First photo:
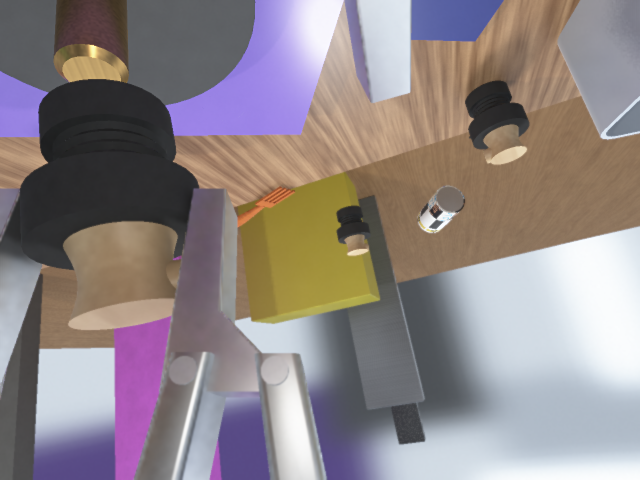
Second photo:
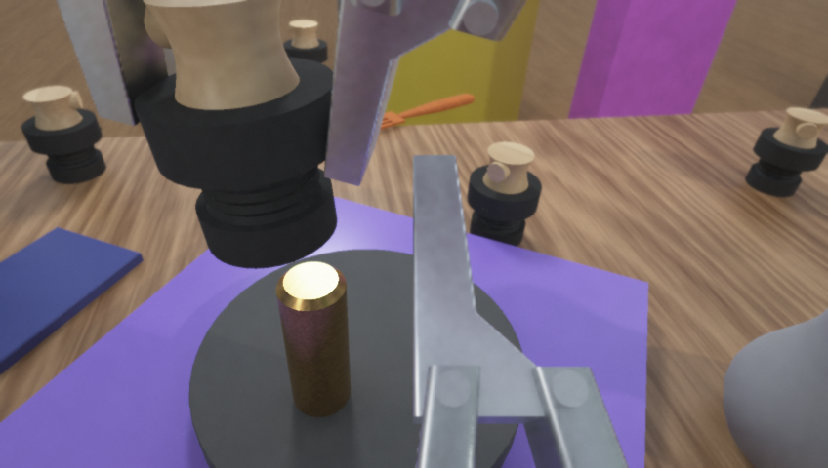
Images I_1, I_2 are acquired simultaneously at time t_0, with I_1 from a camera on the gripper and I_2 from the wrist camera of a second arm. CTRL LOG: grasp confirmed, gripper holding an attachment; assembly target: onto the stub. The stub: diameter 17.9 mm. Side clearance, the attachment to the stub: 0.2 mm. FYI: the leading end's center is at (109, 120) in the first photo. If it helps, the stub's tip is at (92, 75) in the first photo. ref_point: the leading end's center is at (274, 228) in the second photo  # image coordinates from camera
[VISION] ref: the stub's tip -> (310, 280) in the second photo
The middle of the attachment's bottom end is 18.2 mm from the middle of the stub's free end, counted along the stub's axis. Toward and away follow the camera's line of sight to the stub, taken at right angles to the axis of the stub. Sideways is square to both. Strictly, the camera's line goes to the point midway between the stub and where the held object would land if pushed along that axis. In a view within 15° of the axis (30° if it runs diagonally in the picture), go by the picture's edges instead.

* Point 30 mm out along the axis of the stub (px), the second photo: (300, 179)
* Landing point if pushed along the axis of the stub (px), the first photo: (109, 63)
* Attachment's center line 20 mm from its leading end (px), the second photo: (254, 149)

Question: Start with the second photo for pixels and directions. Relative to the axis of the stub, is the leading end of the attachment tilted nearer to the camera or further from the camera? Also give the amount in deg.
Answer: 2° nearer

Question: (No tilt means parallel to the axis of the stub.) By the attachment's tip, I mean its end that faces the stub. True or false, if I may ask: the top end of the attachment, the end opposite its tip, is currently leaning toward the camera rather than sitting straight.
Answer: False
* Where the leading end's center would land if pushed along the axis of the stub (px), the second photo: (282, 285)

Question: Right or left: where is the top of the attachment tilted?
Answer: left

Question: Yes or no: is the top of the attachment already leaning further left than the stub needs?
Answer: yes

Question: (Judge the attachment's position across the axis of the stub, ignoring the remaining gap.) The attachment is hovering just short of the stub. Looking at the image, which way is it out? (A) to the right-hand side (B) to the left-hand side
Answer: B

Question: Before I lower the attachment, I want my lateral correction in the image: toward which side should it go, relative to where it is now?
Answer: The right.
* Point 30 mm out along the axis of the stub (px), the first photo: (91, 172)
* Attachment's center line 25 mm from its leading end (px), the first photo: (120, 209)

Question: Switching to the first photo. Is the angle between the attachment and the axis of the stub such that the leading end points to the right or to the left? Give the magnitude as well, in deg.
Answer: 5° left

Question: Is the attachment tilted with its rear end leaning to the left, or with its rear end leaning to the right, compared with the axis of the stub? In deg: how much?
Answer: 5° right
